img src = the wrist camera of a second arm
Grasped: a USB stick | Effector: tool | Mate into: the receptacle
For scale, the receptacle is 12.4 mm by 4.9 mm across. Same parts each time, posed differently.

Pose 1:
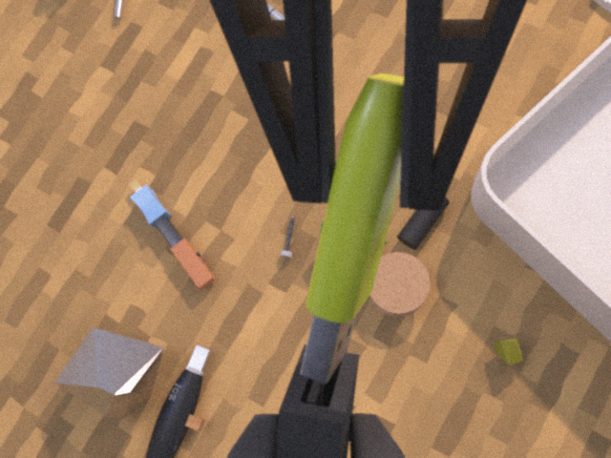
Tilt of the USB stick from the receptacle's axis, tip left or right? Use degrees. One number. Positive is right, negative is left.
-7
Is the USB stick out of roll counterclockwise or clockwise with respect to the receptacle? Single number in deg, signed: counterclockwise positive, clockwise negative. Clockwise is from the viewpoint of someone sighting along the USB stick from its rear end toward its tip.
-9
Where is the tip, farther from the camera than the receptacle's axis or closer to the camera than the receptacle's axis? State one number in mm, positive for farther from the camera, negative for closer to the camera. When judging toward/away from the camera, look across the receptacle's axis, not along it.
-1.7
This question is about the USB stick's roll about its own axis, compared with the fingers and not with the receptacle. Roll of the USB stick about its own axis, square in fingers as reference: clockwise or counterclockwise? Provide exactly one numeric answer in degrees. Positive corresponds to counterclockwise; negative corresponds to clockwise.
-8
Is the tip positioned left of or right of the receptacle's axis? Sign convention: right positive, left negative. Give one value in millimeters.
+0.2

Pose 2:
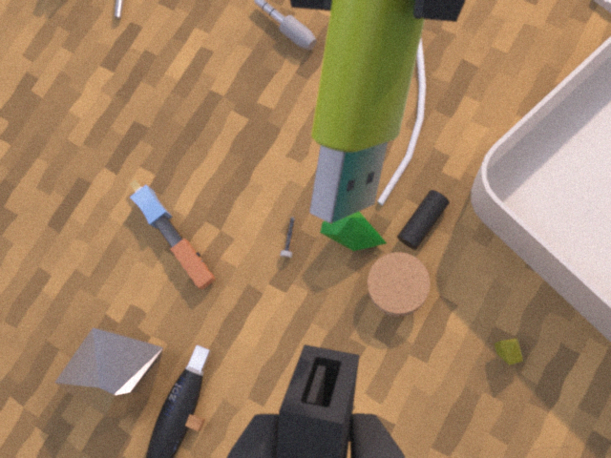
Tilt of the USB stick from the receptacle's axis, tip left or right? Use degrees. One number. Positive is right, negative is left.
-5
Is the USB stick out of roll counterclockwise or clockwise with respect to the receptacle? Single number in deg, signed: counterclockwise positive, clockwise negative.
-27
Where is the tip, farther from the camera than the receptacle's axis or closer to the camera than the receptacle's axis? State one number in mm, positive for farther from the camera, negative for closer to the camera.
+5.6
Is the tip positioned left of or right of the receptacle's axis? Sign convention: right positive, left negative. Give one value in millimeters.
+0.9

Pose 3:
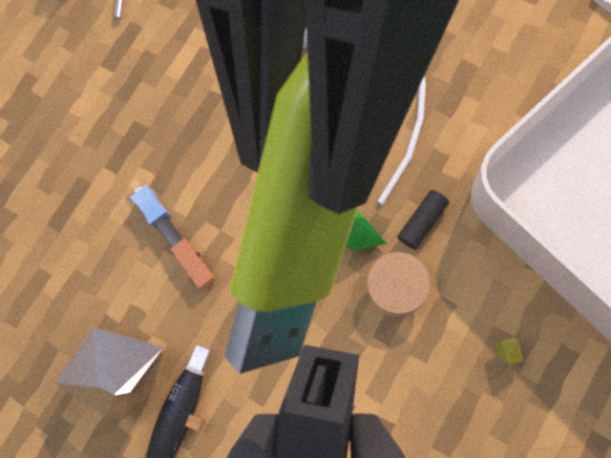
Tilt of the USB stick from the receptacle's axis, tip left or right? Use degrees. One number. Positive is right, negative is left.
-12
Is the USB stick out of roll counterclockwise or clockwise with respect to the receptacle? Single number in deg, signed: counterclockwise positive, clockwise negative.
-38
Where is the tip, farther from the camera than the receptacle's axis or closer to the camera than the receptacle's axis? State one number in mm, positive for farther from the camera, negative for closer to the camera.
-6.5
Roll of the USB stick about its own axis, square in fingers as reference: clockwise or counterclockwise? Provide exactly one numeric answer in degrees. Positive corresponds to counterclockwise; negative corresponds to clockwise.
-3
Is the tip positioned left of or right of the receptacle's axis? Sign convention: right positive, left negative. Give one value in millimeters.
-10.0

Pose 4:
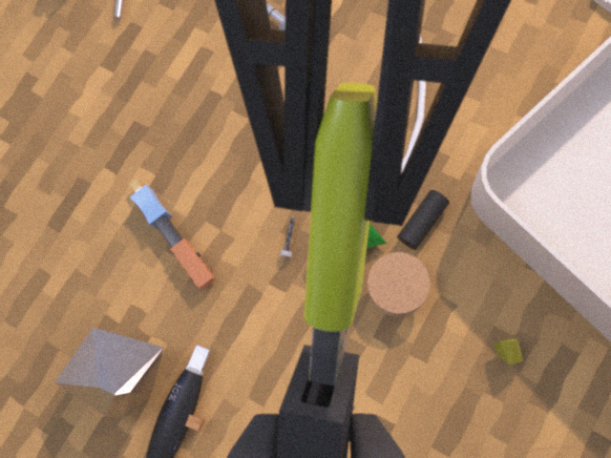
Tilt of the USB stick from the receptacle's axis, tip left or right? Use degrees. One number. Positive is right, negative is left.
0
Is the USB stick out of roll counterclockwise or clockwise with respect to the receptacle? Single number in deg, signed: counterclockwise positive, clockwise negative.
0
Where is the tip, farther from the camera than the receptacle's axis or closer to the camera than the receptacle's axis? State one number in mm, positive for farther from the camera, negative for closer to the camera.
+1.5
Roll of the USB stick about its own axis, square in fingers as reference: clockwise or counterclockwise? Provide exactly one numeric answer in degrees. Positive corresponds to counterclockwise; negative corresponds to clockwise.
0
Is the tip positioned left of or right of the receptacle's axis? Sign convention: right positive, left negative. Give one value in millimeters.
+0.8
